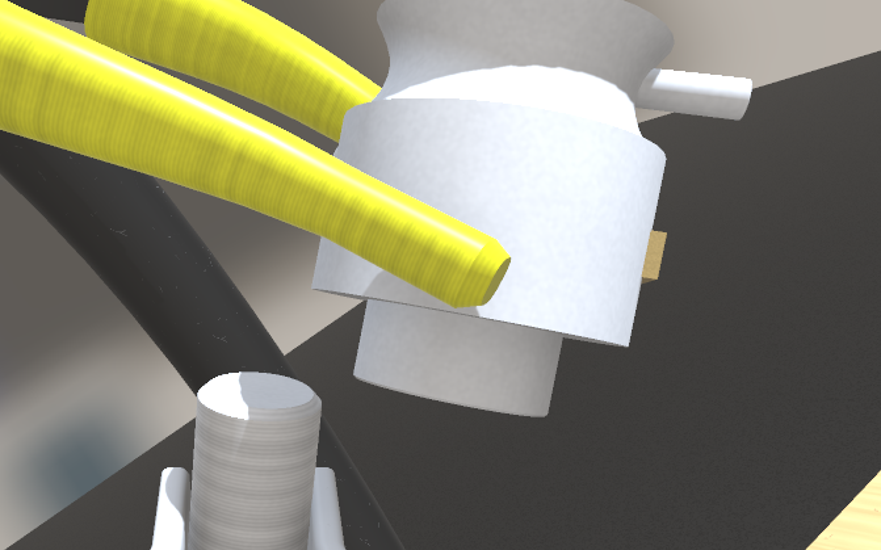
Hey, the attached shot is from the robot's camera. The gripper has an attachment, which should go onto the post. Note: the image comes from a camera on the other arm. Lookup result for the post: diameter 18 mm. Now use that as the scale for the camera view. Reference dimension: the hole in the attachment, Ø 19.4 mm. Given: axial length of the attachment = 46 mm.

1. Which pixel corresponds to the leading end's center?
(447, 395)
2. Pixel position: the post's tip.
(260, 389)
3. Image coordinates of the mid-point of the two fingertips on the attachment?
(549, 253)
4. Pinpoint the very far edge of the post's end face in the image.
(267, 373)
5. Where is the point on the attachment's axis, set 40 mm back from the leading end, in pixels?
(508, 86)
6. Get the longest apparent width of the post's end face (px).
106 px
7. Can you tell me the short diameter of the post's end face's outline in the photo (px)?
35 px
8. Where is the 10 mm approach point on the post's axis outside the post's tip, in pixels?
(265, 322)
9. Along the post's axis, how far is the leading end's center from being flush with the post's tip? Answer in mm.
5.7 mm
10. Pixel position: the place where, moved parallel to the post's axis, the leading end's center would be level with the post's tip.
(441, 436)
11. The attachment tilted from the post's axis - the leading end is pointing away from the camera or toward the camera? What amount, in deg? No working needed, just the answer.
toward, 14°
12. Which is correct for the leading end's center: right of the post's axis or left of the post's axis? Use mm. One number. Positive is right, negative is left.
25.1
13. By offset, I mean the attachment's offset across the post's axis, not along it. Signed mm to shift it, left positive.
25.1 mm
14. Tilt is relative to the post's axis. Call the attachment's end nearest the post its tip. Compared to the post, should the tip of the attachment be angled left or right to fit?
Right.
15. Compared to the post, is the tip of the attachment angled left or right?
Left.
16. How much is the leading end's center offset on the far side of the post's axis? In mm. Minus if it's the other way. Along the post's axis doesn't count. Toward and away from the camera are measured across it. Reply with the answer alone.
-9.7
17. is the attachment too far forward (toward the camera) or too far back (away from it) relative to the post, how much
too far forward, 9.7 mm
